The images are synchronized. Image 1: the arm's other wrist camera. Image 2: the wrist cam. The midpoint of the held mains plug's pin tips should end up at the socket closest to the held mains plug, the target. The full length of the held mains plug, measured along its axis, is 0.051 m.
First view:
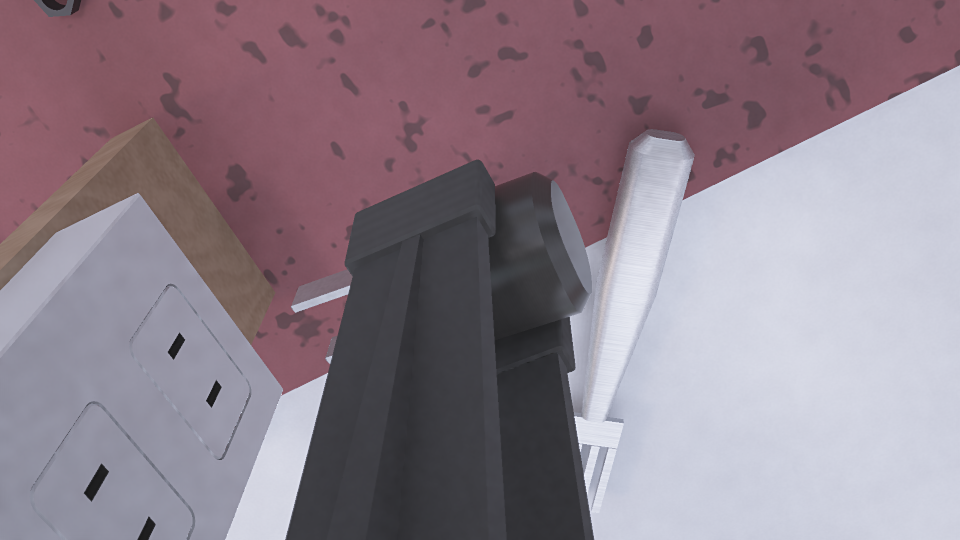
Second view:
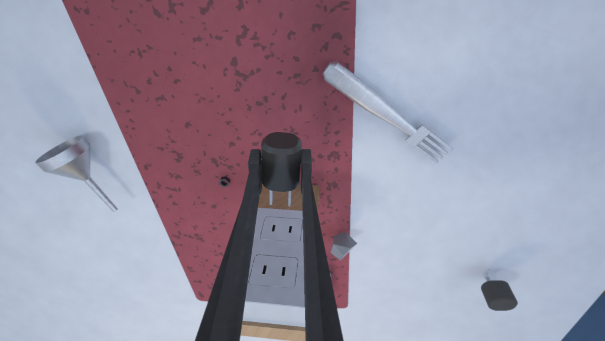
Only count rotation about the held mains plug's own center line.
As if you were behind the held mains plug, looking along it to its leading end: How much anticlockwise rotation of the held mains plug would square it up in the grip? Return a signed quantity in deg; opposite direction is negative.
3
